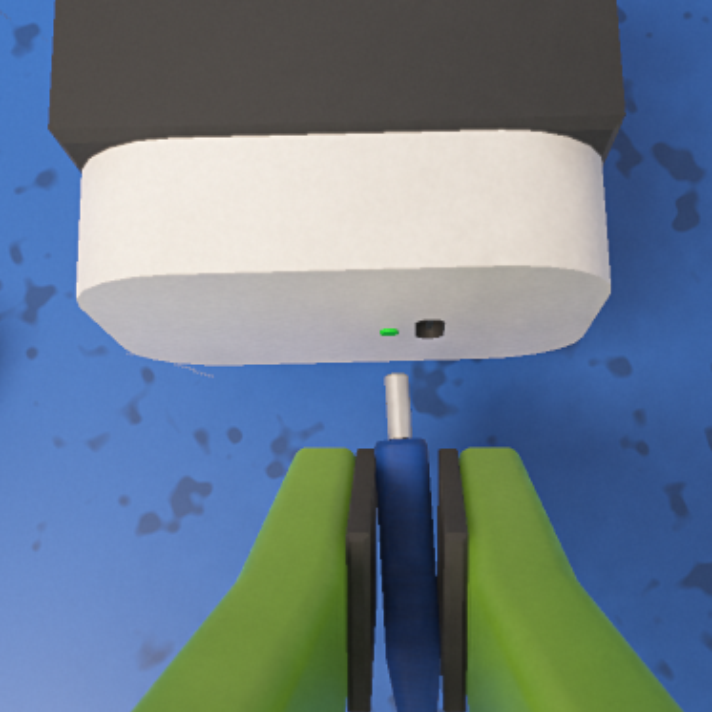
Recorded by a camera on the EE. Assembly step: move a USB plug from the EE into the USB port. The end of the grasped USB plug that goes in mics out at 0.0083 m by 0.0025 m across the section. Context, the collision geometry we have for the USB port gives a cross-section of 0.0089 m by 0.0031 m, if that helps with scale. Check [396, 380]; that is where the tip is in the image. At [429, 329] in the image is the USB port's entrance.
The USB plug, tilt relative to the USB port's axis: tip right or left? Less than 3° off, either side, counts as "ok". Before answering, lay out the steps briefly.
Tip at [396, 380]
30 mm back along its center line: [415, 674]
If it were straight, that would be at [404, 675]
The difference has a component of 10.9 px right
At about 9.98 px/mm, that's 10.9 / 9.98 = 1.1 mm
Its back end leans asin(1.1 / 30) = 2° that way, so its tip points left
Answer: ok
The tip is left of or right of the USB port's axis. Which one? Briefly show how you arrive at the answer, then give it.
Tip at [396, 380], USB port at [429, 329]
Gap along the axis ≈ 5.3 mm
Pushed straight in, it lands at [395, 331]
Its miss has a component of 34.5 px left
Scale that way ≈ 9.31 px/mm
Offset = 34.5 / 9.31 = 3.7 mm
Answer: left
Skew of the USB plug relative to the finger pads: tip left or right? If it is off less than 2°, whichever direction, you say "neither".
left
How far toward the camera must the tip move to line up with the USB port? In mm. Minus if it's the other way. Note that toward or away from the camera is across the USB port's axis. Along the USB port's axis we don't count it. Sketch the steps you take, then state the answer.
Tip at [396, 380], USB port at [429, 329]
Gap along the axis ≈ 5.3 mm
Pushed straight in, it lands at [395, 331]
Its miss has a component of 1.5 px away from the camera
Scale that way ≈ 2.11 px/mm
Offset = 1.5 / 2.11 = 0.7 mm
Answer: 0.7
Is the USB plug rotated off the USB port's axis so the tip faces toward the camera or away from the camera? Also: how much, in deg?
0°
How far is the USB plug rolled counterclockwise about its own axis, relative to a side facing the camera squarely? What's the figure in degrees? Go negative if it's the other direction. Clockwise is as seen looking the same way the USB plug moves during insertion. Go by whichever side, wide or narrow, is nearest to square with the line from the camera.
0
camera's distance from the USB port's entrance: 12.7 cm
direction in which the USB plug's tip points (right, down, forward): [-0.06, -0.96, 0.26]
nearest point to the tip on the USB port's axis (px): [431, 377]
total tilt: 2°
